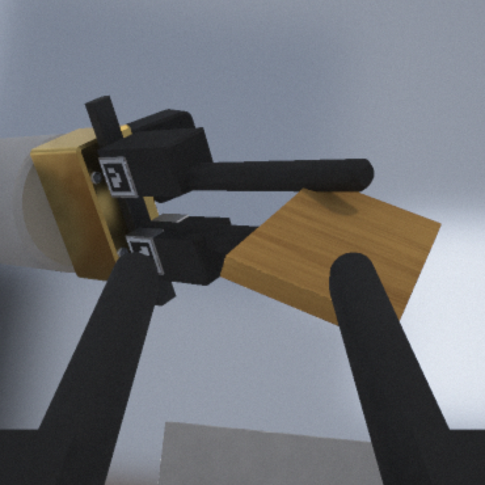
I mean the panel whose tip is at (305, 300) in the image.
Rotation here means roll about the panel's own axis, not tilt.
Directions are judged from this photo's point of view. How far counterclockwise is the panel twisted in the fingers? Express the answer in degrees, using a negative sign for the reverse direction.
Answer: -29
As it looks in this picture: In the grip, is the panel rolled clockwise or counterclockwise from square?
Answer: clockwise
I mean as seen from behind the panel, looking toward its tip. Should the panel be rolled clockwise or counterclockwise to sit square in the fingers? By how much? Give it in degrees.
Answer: clockwise, 29°
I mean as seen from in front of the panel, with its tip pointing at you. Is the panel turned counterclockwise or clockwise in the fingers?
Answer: clockwise
